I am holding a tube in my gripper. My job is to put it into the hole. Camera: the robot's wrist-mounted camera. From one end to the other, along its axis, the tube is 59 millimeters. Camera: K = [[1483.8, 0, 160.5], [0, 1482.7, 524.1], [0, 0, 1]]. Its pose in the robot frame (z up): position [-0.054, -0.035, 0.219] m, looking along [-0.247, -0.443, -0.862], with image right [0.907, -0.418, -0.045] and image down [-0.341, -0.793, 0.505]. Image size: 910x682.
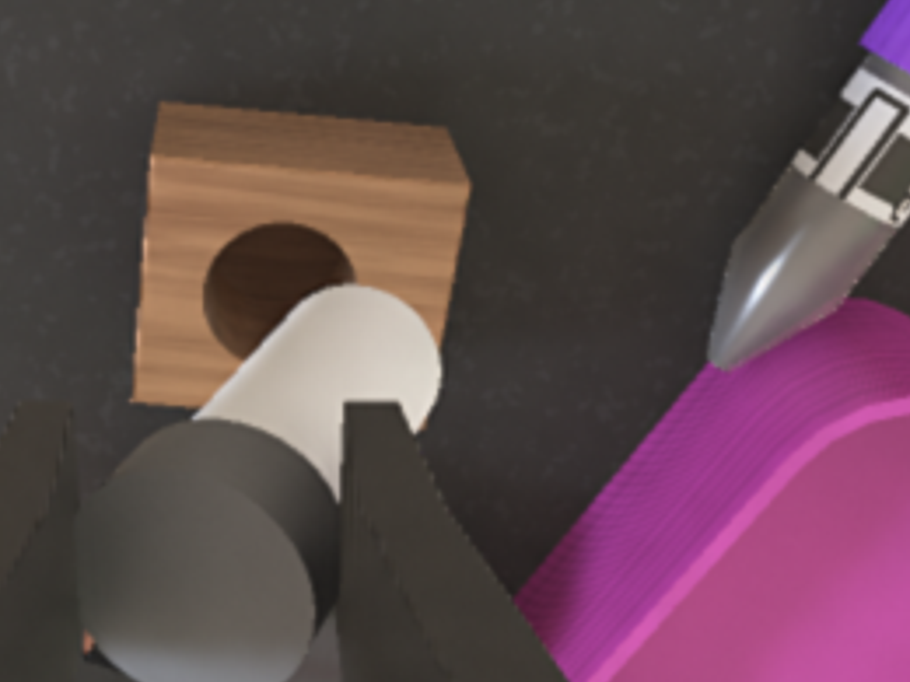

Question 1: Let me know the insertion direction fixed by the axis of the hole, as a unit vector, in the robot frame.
[0.00, 0.00, -1.00]

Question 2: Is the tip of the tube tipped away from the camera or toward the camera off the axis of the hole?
Away

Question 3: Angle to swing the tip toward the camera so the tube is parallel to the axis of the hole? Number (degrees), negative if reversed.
4

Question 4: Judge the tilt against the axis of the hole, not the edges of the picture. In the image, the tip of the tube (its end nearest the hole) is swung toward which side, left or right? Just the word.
right

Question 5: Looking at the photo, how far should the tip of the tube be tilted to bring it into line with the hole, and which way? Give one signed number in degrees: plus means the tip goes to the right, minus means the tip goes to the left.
-20°

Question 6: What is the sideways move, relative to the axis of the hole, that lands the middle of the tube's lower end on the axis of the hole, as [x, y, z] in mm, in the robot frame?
[-8.4, 4.3, 0.0]

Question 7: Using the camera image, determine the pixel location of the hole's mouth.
[280, 297]

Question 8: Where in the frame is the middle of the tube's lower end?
[359, 363]

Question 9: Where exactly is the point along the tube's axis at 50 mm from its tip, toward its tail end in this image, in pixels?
[218, 548]

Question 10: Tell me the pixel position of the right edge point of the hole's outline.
[358, 287]

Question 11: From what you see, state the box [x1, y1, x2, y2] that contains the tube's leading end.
[287, 291, 433, 431]

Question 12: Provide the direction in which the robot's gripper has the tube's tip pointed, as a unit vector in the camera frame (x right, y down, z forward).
[0.38, -0.45, 0.81]

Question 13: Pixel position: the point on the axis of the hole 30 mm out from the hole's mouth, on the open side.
[286, 391]

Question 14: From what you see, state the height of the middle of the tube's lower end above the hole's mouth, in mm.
20 mm

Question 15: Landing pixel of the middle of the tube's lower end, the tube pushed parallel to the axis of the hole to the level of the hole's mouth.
[349, 301]
